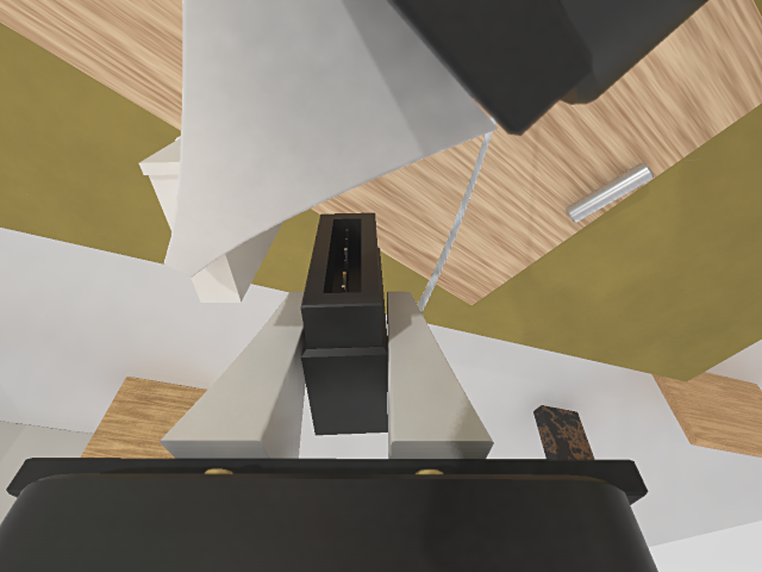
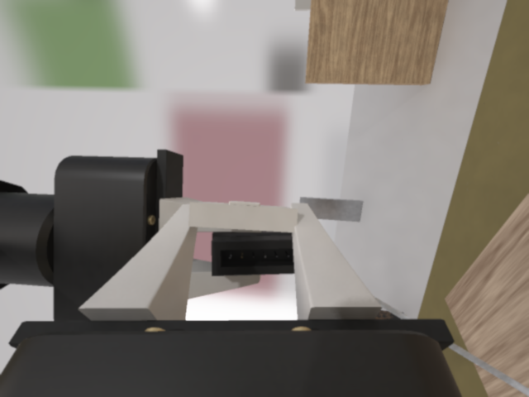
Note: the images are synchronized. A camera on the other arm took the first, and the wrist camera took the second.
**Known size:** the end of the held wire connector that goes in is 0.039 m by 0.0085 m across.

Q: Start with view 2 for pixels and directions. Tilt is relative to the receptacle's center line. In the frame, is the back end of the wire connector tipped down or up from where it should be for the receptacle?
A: up
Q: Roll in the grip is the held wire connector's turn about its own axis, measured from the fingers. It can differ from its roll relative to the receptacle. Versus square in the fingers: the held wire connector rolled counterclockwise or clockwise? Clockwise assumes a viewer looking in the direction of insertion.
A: clockwise
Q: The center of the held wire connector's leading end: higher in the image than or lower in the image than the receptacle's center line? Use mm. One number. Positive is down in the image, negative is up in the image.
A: -23.1
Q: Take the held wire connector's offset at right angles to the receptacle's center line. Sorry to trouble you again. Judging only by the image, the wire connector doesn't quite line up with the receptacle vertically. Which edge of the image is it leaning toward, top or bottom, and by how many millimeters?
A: Top, 23.1 mm
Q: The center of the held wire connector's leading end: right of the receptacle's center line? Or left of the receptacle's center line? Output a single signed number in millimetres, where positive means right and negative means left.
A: -6.9
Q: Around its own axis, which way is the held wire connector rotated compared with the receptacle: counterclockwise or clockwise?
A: clockwise
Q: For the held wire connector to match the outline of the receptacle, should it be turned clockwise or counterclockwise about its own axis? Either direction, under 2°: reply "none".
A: counterclockwise
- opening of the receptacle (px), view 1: (345, 249)
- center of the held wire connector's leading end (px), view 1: (250, 254)
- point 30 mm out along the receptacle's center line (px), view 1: (337, 133)
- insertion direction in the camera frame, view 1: [0.00, 0.82, 0.58]
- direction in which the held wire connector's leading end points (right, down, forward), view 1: [0.03, 0.80, 0.59]
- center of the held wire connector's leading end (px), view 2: (245, 212)
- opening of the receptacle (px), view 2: (259, 257)
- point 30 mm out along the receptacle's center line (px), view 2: (263, 277)
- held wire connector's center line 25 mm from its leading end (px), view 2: (244, 216)
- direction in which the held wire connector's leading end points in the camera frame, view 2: [-0.05, 0.00, 1.00]
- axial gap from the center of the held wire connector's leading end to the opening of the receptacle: 3.3 mm
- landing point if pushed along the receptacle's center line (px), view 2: (245, 212)
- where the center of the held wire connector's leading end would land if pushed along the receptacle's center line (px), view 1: (253, 265)
